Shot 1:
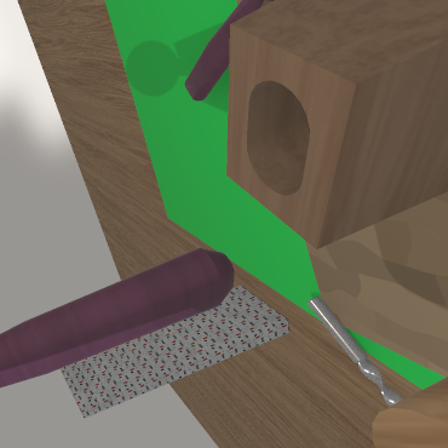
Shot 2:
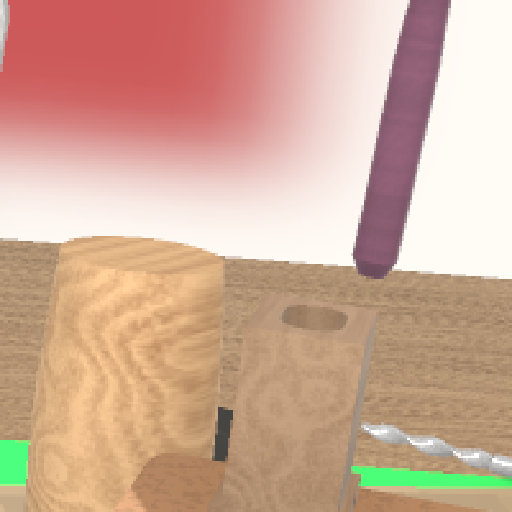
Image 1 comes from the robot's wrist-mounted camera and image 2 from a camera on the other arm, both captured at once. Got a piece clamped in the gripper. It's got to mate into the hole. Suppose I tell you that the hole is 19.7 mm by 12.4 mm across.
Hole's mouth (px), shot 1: (275,141)
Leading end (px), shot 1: (226,270)
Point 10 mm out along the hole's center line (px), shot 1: (210,172)
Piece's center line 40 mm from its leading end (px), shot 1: (55,339)
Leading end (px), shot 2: (372,273)
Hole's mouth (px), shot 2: (314,317)
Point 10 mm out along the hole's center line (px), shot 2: (321,267)
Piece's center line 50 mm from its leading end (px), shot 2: (421,39)
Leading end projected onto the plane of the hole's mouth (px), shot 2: (370,282)
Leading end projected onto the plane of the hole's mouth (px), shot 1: (235,266)
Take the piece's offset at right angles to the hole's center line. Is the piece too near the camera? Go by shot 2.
No
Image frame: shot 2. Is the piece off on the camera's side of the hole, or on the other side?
the other side
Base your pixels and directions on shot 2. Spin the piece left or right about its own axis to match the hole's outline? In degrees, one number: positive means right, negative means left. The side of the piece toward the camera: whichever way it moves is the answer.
-0.3
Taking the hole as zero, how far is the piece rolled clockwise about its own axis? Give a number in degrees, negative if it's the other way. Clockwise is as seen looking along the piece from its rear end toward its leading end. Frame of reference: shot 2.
-0.3
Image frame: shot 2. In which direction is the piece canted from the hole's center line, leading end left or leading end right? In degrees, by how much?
Left, 2.7 degrees
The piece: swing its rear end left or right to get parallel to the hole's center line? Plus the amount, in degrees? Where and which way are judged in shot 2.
Left, 2.7 degrees
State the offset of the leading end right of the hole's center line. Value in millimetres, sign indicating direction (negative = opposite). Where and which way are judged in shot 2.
10.1
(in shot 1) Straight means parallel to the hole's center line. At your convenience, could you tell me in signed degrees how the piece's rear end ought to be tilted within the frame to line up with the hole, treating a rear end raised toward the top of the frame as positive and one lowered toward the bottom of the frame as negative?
-2.1°
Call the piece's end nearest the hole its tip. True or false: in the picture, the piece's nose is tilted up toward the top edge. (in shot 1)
False
